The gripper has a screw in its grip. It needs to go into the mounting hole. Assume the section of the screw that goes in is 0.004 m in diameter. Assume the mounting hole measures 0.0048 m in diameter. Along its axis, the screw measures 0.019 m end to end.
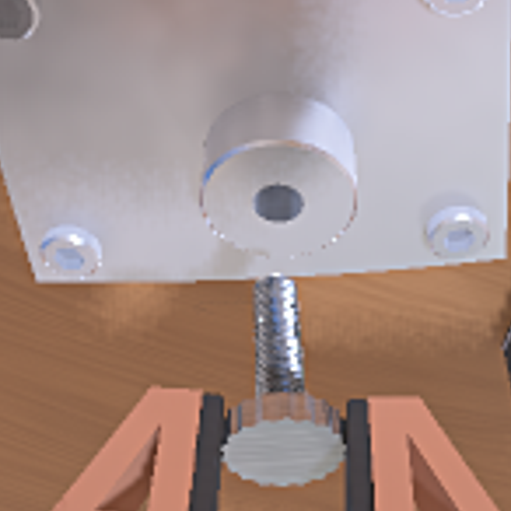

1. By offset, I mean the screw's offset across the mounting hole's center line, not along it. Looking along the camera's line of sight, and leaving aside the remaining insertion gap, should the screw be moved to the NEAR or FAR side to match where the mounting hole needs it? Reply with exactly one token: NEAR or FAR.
NEAR
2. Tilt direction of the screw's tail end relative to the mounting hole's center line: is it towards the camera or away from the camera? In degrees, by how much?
1 degree away
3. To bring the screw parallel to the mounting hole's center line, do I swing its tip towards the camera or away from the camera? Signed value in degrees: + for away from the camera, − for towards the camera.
1
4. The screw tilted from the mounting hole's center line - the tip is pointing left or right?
left
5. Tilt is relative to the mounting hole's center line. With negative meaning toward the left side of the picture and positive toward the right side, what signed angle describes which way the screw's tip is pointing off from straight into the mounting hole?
-3°
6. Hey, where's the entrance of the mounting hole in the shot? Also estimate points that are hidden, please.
[278, 203]
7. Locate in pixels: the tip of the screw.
[275, 288]
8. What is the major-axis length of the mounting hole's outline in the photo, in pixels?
51
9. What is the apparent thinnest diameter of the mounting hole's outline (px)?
38
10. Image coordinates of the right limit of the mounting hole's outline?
[304, 204]
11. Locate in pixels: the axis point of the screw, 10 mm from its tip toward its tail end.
[279, 371]
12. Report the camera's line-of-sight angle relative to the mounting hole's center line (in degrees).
41
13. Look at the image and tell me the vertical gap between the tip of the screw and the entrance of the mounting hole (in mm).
8.5
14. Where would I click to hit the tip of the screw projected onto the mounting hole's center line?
[277, 265]
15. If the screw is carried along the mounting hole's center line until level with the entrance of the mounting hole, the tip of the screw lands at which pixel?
[276, 226]
